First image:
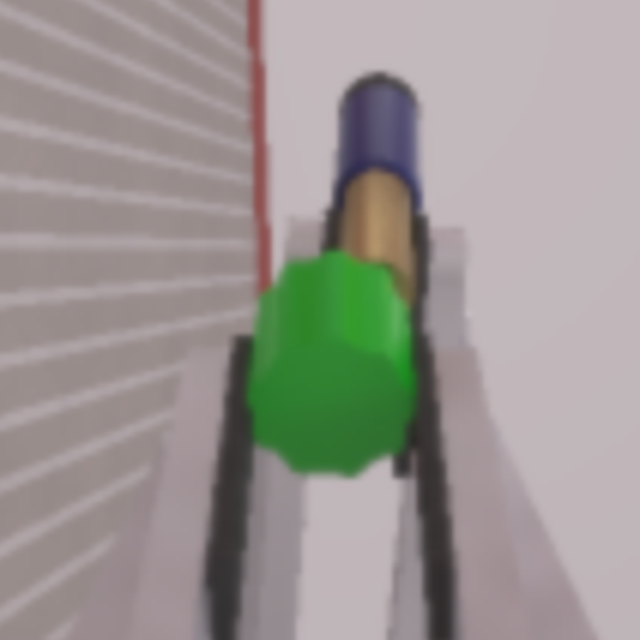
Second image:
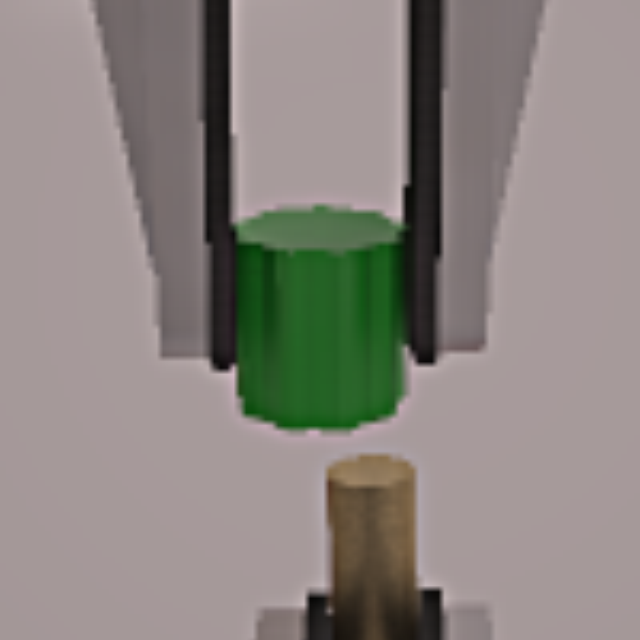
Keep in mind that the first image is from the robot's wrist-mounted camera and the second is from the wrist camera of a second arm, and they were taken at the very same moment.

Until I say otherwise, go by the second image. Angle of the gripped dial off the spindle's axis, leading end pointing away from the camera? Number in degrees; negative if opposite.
+3
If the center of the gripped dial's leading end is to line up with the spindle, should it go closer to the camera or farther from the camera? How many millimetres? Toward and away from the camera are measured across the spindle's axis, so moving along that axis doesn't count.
0.8 mm closer
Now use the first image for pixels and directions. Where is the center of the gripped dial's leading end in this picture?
[331, 316]
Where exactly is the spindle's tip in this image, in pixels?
[374, 294]
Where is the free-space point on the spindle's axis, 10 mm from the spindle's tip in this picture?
[373, 338]
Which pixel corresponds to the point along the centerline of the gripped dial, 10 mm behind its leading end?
[331, 368]
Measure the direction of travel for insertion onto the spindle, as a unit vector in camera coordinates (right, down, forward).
[0.06, -0.28, 0.96]
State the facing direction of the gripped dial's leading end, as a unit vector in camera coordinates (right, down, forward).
[0.02, -0.33, 0.94]
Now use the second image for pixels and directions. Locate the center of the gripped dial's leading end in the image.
[320, 401]
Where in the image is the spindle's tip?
[370, 470]
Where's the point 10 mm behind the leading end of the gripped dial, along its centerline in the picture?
[319, 301]
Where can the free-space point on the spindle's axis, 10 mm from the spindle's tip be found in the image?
[367, 370]
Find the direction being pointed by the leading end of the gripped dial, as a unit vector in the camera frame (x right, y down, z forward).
[-0.01, 0.96, 0.28]
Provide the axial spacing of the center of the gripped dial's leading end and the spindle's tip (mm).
6.9
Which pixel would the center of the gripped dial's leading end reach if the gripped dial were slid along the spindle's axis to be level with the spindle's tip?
[322, 469]
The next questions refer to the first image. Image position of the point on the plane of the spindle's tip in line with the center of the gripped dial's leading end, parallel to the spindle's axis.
[334, 286]
